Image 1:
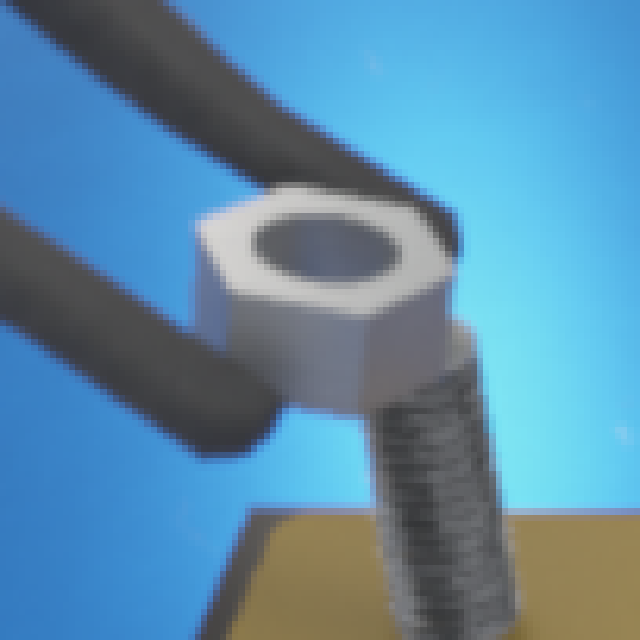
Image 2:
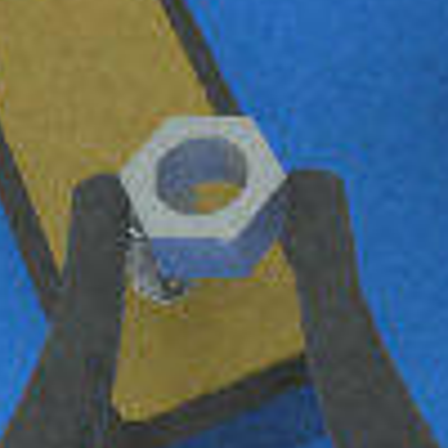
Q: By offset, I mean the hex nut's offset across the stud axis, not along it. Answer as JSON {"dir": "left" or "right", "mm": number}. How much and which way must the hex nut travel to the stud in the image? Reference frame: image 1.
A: {"dir": "right", "mm": 6.9}

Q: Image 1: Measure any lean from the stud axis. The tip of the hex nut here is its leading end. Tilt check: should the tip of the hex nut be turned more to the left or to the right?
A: right

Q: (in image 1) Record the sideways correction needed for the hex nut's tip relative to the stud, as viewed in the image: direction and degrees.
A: Right, 14°

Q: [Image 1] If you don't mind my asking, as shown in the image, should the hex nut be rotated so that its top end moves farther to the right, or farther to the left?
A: Its top end should move 14° farther to the left.

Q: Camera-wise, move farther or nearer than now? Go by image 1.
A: Farther

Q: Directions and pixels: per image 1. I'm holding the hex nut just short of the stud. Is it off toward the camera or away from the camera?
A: It's off toward the camera.
